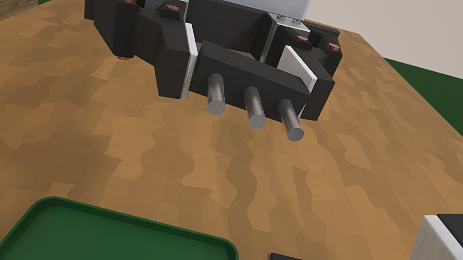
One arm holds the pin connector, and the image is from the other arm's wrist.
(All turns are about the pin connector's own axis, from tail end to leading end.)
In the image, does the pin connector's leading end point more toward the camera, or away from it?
toward
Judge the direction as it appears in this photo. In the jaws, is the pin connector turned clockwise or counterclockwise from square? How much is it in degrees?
clockwise, 7.4°
